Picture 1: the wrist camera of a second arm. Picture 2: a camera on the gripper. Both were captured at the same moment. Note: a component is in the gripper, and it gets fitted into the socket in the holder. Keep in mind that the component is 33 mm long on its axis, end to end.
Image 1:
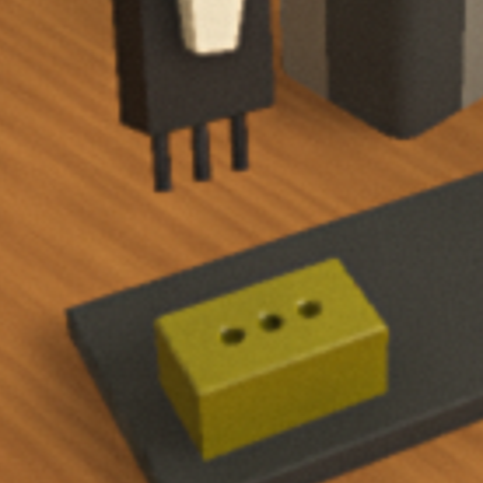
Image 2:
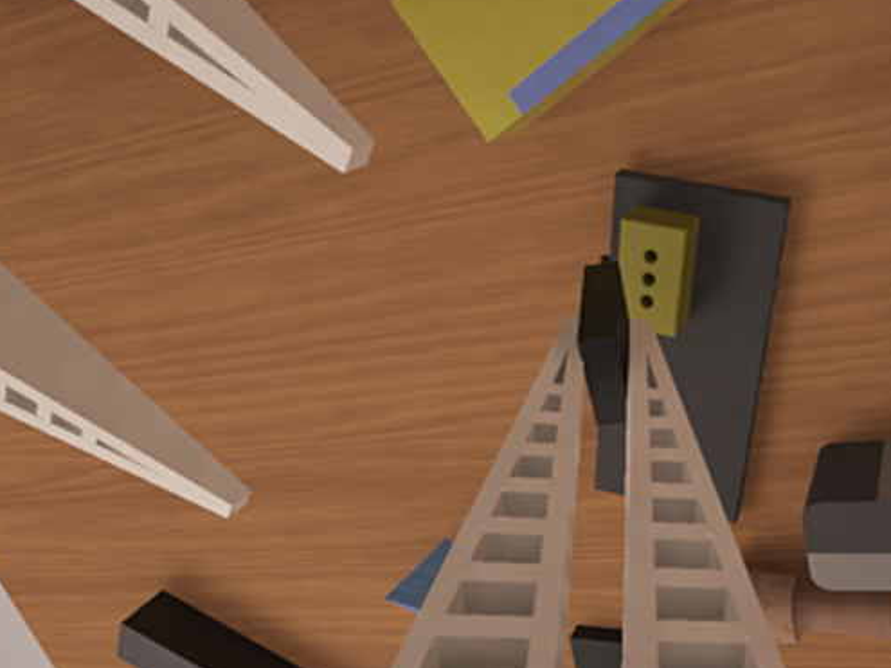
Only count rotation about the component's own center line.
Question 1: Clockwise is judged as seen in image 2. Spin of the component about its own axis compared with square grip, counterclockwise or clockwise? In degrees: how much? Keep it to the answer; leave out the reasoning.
Counterclockwise, 12°
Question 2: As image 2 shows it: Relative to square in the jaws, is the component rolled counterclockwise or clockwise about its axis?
Counterclockwise
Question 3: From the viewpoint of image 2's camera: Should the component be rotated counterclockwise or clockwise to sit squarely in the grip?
Clockwise
